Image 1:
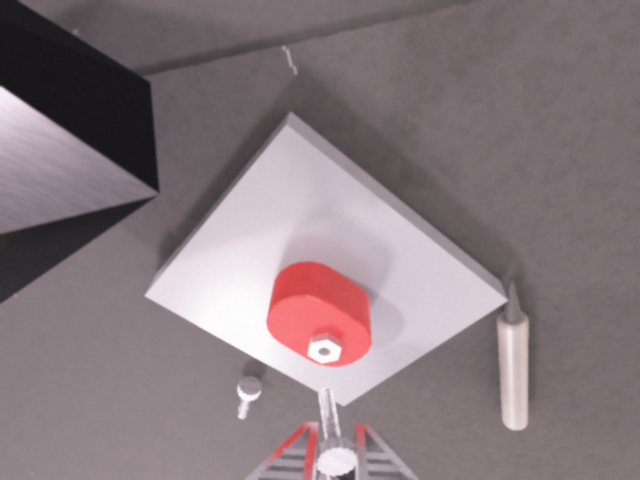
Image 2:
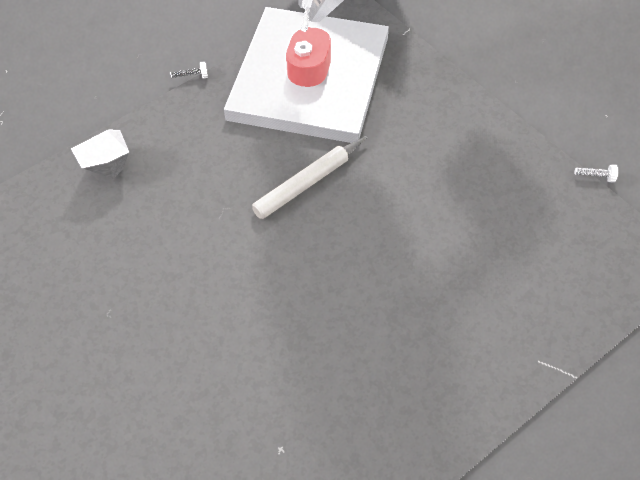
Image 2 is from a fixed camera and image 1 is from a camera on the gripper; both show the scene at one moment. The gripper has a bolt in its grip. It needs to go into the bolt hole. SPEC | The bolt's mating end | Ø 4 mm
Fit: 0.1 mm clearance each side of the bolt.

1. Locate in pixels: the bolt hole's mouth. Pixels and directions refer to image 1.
[324, 351]
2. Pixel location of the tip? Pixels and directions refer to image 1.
[325, 392]
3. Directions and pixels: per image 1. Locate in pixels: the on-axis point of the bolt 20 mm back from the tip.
[336, 456]
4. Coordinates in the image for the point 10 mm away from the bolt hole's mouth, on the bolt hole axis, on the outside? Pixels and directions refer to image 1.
[322, 379]
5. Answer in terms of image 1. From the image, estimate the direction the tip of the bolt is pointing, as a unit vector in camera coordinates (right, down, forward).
[-0.11, -0.45, 0.89]
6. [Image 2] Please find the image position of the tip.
[304, 28]
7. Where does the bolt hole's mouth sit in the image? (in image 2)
[303, 47]
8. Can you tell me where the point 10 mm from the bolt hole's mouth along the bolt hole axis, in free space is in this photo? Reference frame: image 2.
[302, 33]
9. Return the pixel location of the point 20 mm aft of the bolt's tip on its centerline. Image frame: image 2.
[310, 3]
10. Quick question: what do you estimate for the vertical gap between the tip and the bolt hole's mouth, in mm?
14 mm
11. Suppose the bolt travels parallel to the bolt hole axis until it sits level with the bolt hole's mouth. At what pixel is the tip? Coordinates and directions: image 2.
[304, 47]
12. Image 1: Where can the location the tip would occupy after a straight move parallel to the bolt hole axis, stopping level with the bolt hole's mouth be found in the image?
[327, 350]
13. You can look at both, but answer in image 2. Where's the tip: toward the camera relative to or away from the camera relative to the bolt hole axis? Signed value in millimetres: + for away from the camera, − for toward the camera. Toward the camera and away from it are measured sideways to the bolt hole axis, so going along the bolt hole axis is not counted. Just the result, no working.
-1
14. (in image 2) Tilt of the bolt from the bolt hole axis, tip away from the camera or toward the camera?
away
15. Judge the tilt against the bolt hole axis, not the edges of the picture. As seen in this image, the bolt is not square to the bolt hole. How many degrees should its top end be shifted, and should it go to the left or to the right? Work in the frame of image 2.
12 degrees, to the left
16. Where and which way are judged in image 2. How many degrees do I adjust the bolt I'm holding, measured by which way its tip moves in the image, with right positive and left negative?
12°
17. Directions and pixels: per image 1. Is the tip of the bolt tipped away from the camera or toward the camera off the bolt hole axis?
away
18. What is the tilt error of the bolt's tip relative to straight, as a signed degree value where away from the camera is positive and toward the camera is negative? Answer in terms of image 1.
+9°
